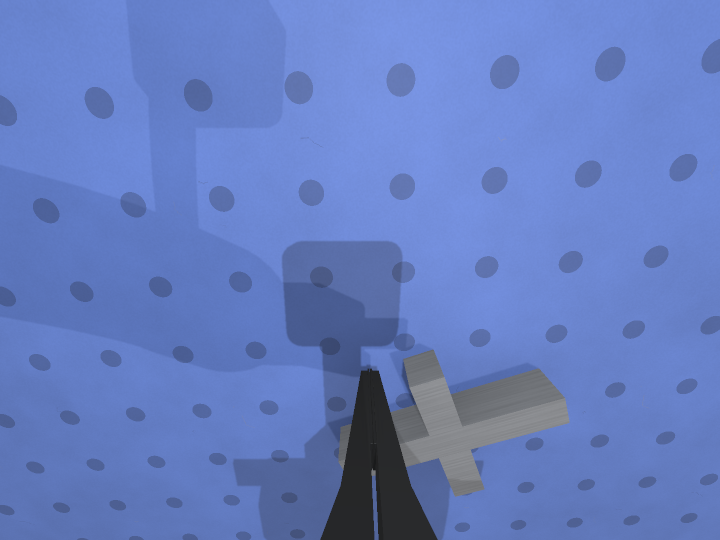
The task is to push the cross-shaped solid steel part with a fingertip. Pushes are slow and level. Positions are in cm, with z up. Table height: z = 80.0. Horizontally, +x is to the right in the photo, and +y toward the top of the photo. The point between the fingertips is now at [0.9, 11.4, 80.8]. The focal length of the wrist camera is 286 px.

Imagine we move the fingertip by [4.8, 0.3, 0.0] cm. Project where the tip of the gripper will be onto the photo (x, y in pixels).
[474, 374]

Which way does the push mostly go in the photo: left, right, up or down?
right

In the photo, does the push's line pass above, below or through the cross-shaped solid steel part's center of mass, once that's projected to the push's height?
Above it

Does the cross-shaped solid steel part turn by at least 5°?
Yes
